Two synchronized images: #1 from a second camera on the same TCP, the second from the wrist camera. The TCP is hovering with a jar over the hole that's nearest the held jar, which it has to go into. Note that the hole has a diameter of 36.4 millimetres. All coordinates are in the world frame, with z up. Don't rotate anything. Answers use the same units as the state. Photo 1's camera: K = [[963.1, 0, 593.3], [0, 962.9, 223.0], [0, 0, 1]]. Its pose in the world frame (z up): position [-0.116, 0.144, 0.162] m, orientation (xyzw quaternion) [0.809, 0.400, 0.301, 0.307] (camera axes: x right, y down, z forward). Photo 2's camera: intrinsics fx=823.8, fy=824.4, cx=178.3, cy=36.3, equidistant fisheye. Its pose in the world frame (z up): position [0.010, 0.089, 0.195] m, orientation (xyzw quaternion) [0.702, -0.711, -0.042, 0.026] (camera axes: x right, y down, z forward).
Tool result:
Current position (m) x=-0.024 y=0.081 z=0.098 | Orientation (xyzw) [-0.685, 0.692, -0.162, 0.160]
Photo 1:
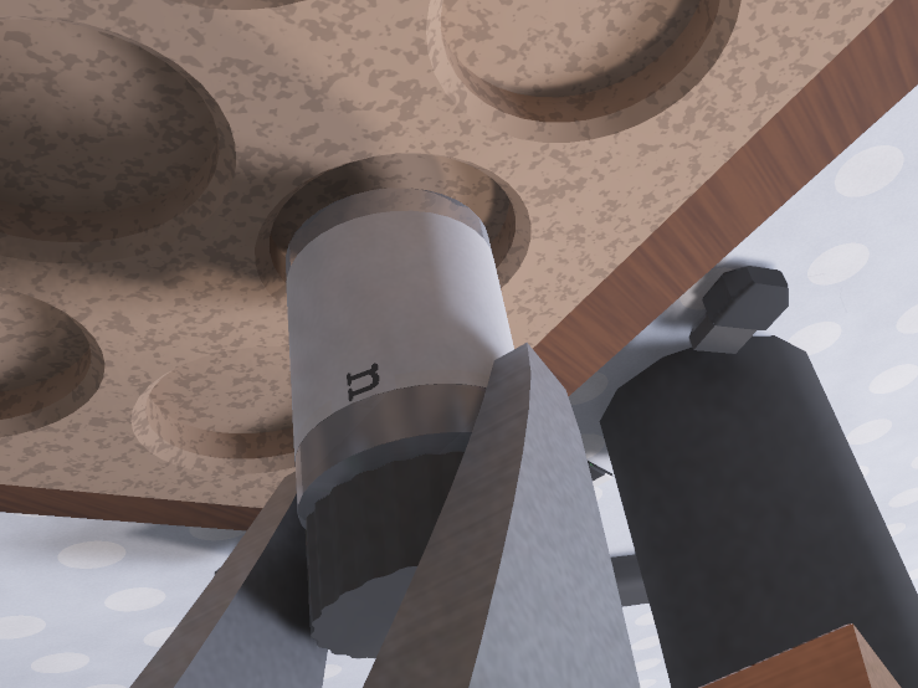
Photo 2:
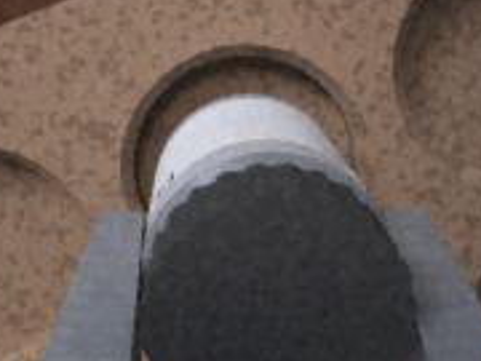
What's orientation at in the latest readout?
[-0.685, 0.692, -0.162, 0.160]

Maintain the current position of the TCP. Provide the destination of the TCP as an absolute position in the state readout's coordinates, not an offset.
x=-0.024 y=0.081 z=0.098

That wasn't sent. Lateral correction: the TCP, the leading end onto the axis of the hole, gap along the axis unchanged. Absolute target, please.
x=-0.022 y=0.081 z=0.098
